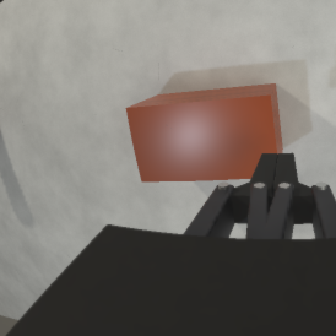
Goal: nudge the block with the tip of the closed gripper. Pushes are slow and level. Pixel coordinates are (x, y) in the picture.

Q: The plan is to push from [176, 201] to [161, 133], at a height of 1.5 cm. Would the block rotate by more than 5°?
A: Yes
